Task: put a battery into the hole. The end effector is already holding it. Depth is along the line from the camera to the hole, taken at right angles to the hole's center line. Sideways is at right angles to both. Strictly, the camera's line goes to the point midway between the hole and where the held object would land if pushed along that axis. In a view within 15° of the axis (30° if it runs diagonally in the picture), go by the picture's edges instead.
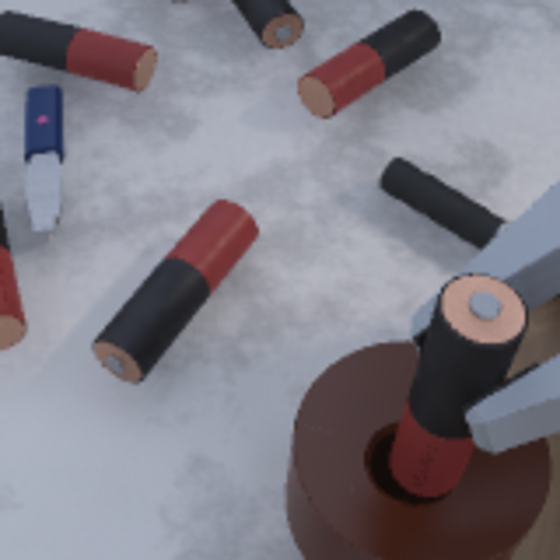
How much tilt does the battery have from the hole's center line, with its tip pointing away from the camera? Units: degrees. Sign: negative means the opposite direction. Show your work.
If it were straight, the battery would be seen about 31° from end-on
It's seen about 30° from end-on
Its top leans 31 - 30 = 1° toward the camera, so its tip points away from the camera
Final answer: 1
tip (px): [426, 464]
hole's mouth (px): [412, 462]
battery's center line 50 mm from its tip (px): [483, 308]
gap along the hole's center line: 0.2 mm
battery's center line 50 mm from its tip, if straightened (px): [487, 308]
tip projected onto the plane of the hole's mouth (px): [425, 465]
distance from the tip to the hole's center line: 2.7 mm
